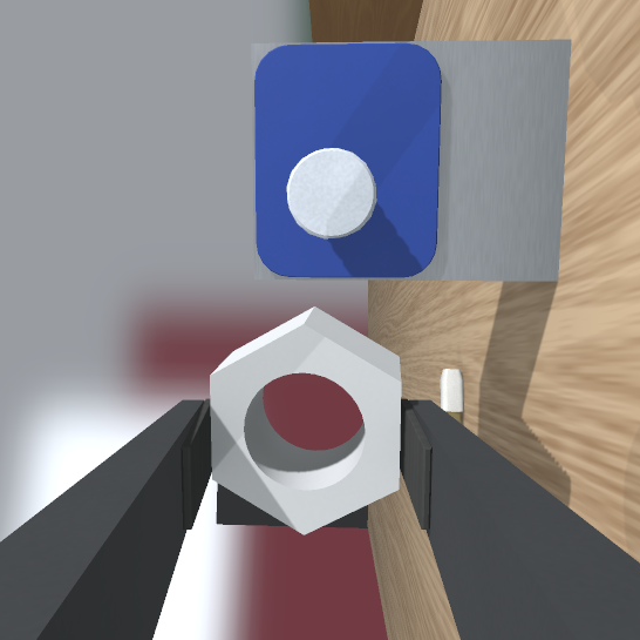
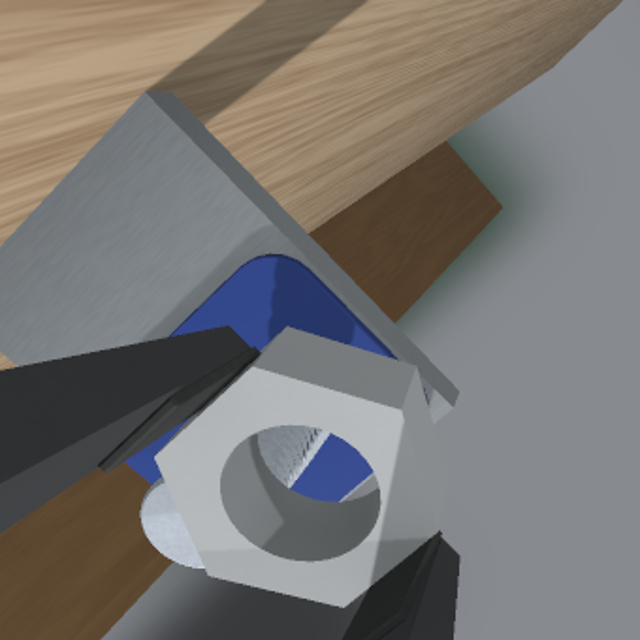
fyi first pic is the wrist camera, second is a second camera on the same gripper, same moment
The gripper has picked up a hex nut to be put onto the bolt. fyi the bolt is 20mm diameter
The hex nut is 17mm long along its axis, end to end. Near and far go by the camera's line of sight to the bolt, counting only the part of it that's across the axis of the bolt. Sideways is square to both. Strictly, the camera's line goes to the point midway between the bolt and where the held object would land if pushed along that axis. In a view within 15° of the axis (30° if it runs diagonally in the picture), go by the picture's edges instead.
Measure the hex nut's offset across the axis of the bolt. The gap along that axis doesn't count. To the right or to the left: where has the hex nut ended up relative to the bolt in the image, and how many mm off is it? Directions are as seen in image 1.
To the left, 3 mm
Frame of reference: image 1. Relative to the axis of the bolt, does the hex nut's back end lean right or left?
Left
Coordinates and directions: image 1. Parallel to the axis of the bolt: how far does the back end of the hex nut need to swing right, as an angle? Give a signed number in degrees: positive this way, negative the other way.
4
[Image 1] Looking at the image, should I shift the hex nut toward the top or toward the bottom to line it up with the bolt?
Shift it toward the top of the image.
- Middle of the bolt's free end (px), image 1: (331, 193)
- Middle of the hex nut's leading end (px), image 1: (314, 400)
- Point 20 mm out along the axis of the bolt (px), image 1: (329, 192)
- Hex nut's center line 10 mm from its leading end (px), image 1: (308, 417)
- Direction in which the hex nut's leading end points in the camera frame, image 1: [0.12, -0.15, 0.98]
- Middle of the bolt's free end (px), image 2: (194, 523)
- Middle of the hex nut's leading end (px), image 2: (328, 442)
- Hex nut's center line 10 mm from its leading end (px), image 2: (313, 472)
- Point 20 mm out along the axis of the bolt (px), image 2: (141, 582)
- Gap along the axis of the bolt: 19 mm
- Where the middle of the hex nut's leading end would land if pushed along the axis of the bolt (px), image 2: (358, 400)
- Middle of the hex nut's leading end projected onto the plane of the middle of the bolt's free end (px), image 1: (318, 373)
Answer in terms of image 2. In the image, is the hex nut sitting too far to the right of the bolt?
Yes
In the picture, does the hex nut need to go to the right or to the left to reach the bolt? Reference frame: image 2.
It needs to go to the left.
